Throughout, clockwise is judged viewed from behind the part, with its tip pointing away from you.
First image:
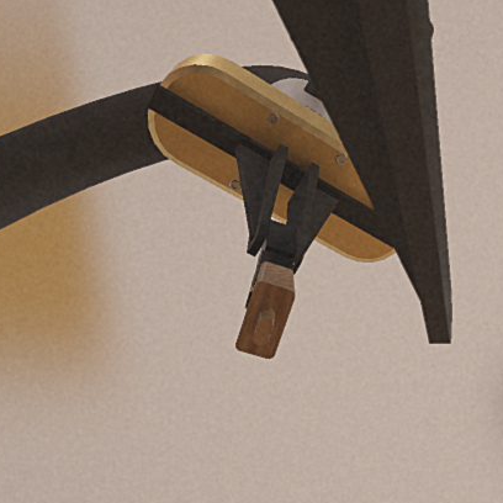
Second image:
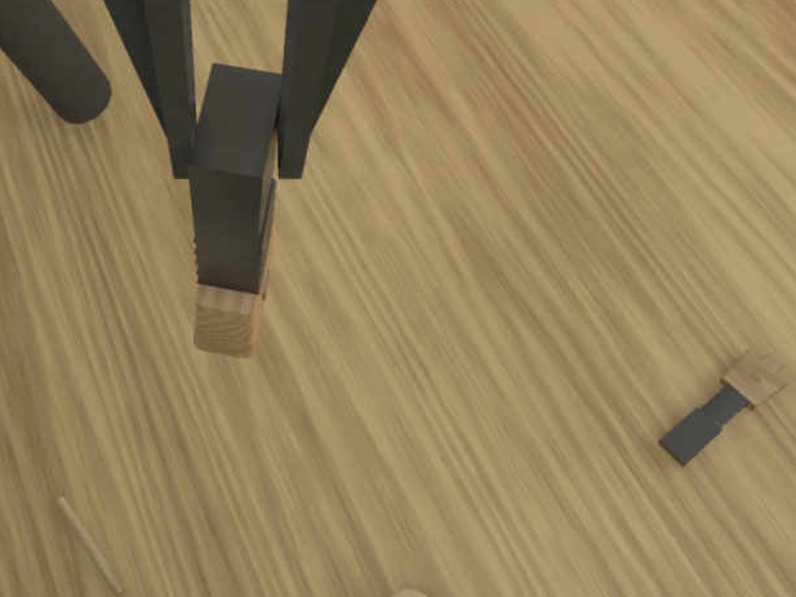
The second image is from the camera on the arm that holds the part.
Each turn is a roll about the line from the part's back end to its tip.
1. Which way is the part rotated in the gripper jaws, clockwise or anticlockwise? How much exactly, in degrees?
Clockwise, 11°
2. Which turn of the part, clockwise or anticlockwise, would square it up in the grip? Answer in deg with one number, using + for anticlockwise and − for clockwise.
+11
